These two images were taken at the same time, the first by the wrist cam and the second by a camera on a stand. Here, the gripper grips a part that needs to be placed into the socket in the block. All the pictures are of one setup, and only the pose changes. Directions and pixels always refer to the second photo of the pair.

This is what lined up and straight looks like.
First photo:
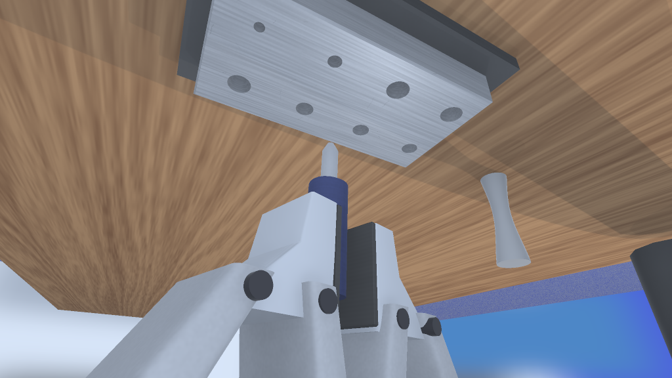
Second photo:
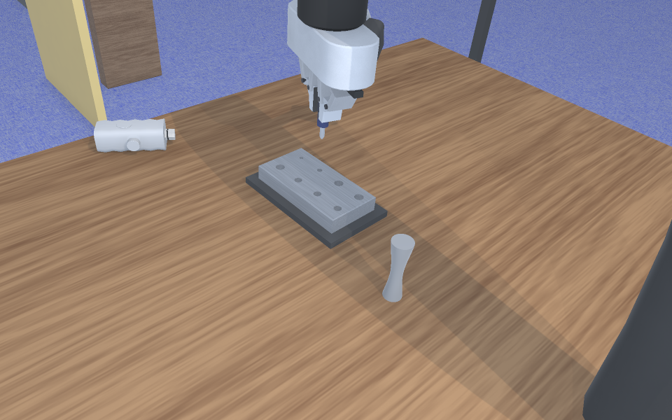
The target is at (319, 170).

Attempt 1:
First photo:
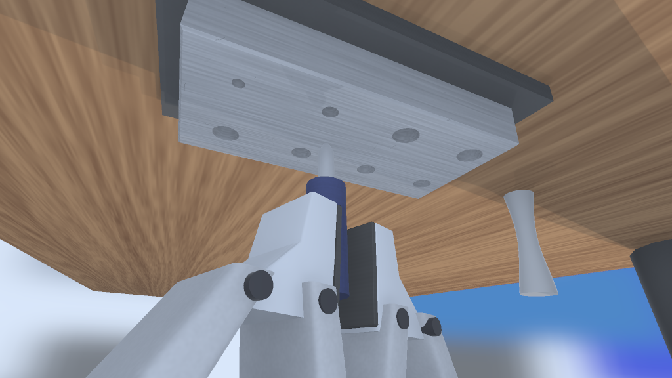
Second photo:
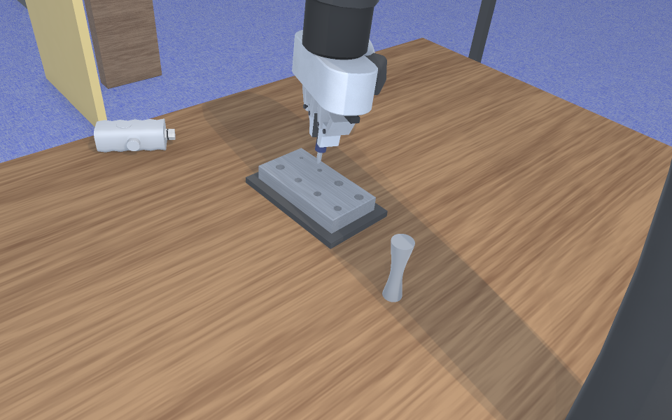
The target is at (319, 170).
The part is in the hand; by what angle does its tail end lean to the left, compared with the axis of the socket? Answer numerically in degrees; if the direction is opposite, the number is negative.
-5

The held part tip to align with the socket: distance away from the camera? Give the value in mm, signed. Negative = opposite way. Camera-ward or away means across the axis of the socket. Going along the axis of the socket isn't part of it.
2.6

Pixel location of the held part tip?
(318, 163)

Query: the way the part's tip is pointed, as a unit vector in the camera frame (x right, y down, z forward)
[-0.17, 0.82, 0.55]

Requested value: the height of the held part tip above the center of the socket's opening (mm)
10.1 mm

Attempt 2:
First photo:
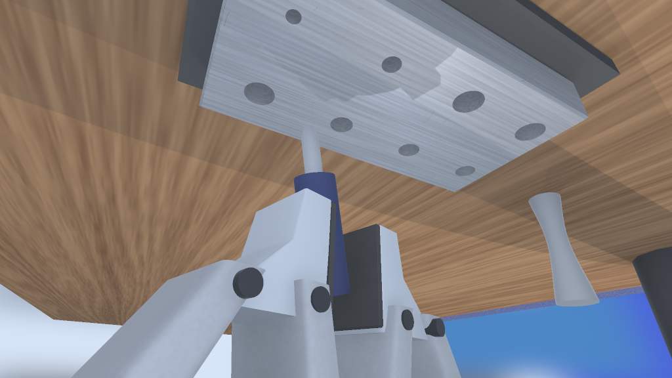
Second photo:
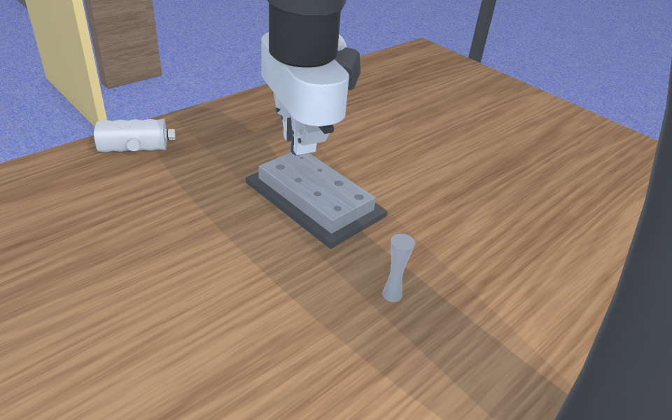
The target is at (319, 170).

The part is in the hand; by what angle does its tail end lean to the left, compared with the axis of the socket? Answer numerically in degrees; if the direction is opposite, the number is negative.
-3

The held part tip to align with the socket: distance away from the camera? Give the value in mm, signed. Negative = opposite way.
3.2

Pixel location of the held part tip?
(295, 160)

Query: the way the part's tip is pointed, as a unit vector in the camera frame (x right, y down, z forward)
[-0.12, 0.53, 0.84]

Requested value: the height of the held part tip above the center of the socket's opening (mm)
12.7 mm

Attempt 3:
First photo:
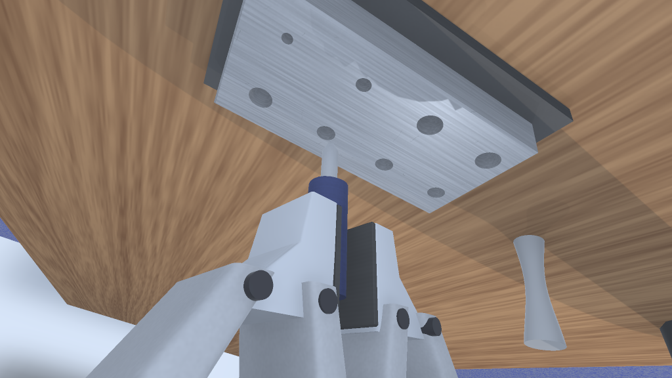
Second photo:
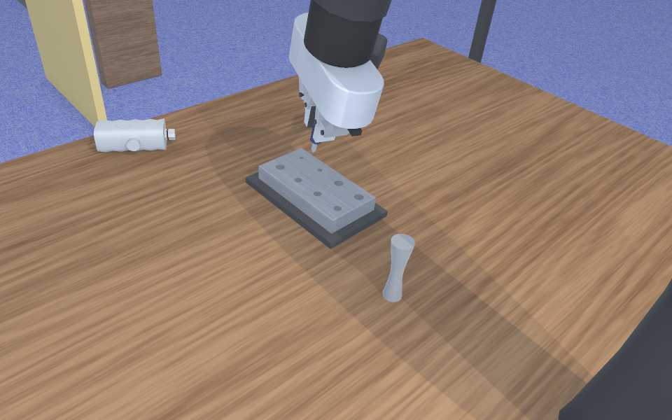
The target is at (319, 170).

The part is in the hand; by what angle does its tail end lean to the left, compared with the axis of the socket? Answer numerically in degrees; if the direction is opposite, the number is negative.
-7

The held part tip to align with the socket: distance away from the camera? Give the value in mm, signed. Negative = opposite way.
3.3

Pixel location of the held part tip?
(313, 151)

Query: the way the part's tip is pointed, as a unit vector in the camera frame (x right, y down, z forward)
[-0.19, 0.66, 0.73]

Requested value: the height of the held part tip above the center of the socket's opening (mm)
23.7 mm

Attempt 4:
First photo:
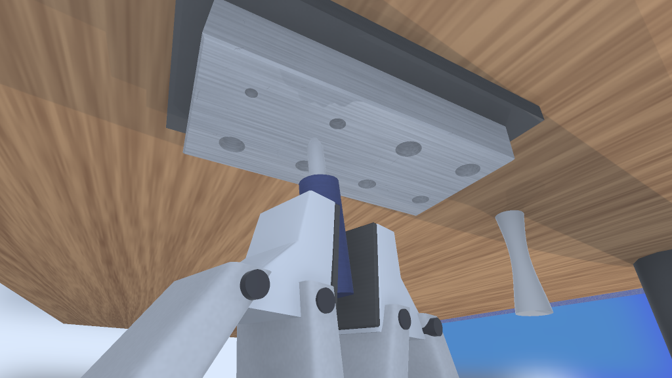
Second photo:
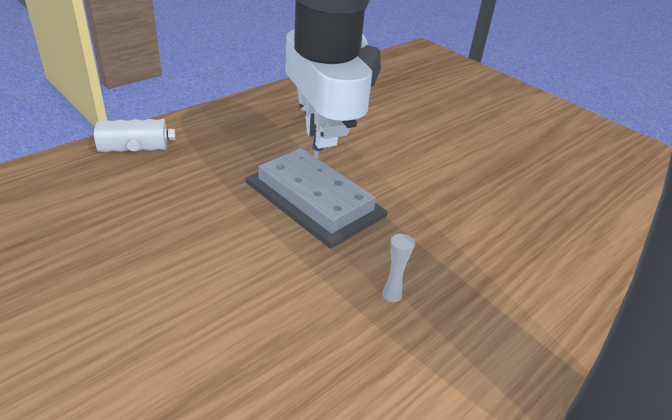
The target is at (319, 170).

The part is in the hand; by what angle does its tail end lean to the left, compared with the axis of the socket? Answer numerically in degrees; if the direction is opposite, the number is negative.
-7

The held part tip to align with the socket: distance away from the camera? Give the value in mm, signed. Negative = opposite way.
-5.9

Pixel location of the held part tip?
(315, 158)

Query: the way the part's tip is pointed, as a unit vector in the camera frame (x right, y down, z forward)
[-0.19, 0.69, 0.70]

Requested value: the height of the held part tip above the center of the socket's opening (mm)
9.5 mm
